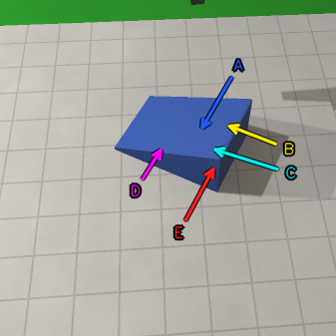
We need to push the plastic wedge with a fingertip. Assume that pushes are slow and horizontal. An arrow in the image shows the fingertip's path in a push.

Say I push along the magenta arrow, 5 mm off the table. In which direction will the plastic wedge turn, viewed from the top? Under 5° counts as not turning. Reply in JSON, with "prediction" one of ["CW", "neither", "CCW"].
{"prediction": "CW"}
